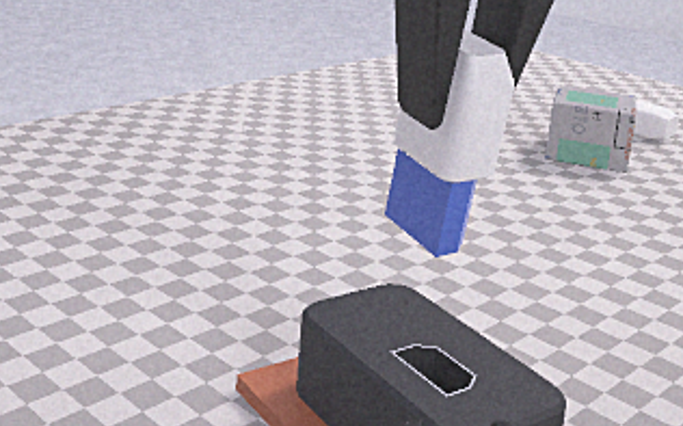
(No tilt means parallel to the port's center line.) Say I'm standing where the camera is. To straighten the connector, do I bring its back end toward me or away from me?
Away
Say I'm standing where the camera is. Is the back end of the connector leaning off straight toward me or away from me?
Toward
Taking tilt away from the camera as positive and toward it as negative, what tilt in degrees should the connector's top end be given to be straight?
+6°
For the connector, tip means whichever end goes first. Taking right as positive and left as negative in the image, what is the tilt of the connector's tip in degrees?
-5°
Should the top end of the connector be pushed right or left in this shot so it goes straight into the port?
Left.
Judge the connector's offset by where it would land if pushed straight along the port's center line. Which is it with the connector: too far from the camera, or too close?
Too far from the camera, 2 mm.
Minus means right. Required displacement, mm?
-5 mm
